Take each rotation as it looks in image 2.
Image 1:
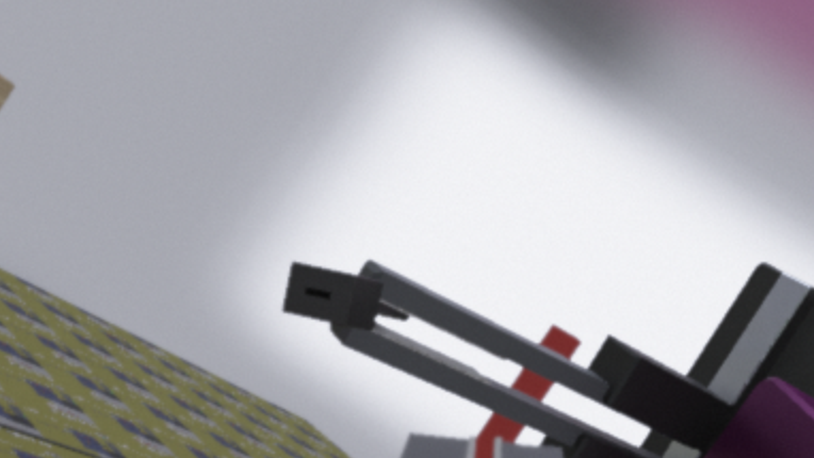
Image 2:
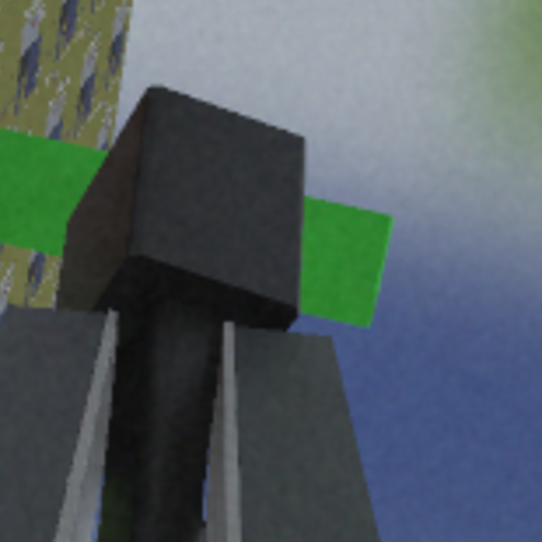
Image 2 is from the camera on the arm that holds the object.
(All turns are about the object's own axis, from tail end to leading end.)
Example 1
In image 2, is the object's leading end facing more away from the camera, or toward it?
away
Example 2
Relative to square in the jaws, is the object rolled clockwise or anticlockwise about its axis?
clockwise
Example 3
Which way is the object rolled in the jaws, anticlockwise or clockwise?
clockwise
